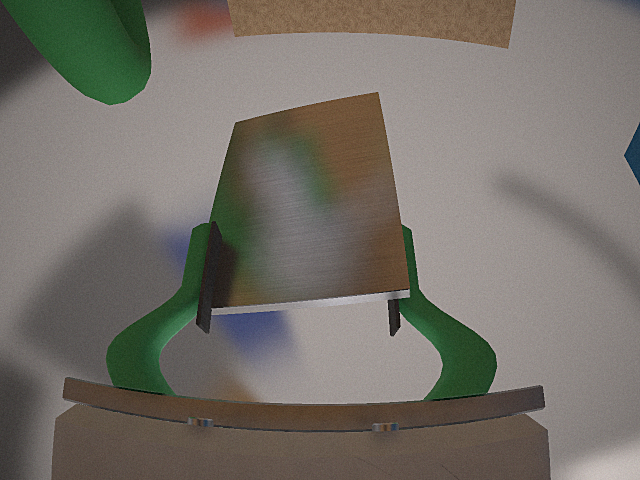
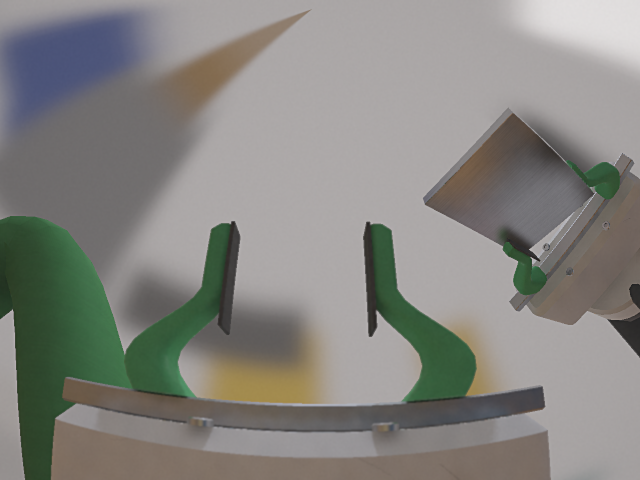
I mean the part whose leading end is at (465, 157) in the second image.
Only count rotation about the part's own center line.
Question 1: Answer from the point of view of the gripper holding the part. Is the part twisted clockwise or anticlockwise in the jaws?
Anticlockwise
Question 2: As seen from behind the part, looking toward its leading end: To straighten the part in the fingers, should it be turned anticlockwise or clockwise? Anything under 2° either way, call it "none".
Clockwise
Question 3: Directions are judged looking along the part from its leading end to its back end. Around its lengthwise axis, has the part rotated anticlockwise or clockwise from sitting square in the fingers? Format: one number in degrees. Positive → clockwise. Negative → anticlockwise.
15
